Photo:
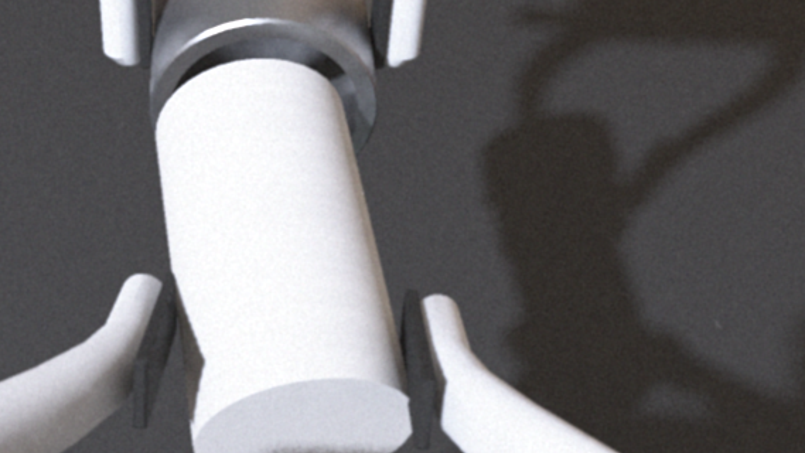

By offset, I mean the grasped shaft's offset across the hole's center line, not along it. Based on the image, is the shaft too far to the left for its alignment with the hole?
Yes
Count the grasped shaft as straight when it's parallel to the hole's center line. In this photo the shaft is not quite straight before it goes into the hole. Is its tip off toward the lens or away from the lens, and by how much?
Toward the lens, 6°
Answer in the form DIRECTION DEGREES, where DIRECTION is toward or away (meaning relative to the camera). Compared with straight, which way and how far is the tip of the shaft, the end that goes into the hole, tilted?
toward 6
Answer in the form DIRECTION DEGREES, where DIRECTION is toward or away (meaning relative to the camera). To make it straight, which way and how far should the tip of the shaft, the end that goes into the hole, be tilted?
away 6
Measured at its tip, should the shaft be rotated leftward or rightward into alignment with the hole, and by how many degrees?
Rightward, 6°
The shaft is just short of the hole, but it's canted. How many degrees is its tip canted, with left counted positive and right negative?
+6°
